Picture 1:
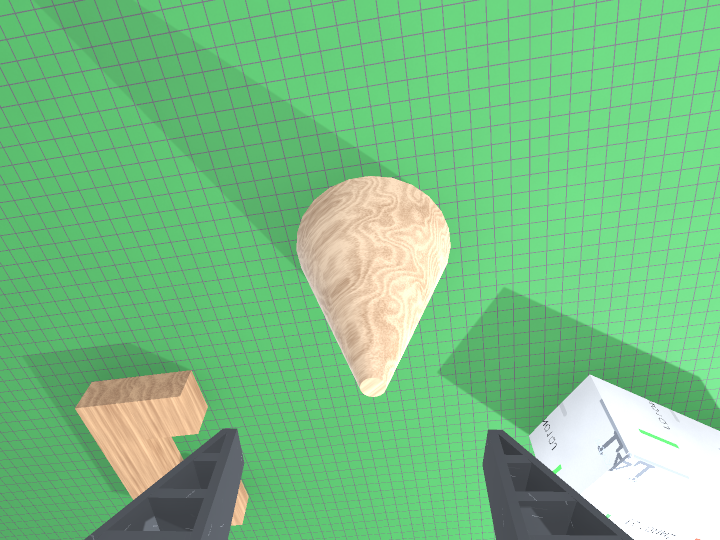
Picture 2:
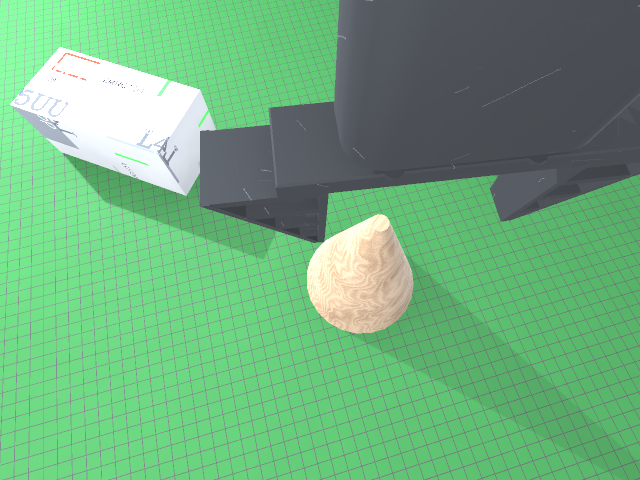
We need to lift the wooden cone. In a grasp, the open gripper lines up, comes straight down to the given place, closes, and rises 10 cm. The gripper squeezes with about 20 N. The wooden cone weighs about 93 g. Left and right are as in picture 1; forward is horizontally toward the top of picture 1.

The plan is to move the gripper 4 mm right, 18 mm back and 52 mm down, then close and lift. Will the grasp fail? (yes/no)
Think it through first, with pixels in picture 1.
Open fingertips: (287, 365) and (462, 365)
Their height above the table: 78 mm
Way in: clear.
The fingers overlap it by 16 mm from their tips.
Width at the pads: 19 mm
Once gripped, the pads press on it about 20° from head-on.
Weight: about 93 g
Center of mass: (373, 278), 4 mm horizontally from the middle of where it's gripped
The pads can hold that.
Answer: no
